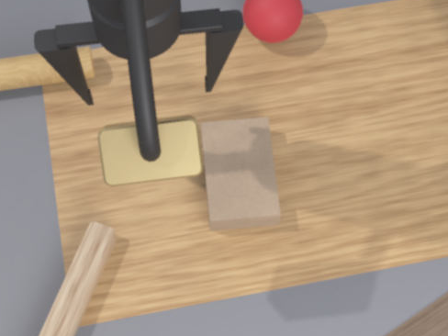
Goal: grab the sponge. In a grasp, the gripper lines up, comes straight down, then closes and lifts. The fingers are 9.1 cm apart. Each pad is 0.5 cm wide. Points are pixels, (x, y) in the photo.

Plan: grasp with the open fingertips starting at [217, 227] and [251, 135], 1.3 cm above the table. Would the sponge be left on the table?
Yes.
